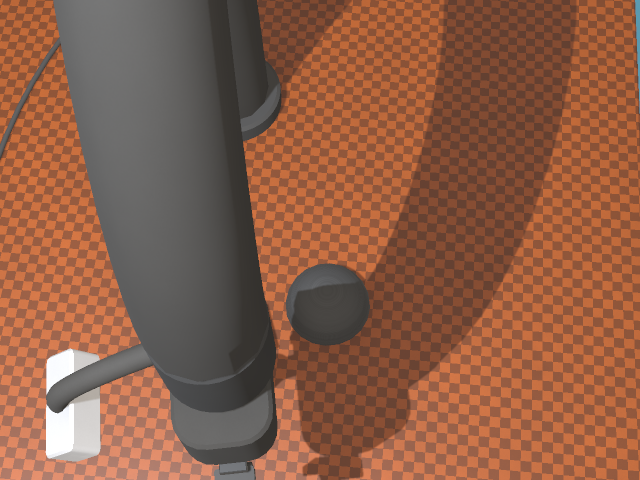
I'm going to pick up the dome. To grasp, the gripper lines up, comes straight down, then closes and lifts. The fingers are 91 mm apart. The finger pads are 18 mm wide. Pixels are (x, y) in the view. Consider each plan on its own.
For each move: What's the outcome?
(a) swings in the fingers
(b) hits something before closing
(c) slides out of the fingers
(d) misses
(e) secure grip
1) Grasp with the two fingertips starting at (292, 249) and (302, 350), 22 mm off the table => c
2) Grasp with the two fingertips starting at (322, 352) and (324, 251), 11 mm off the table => e
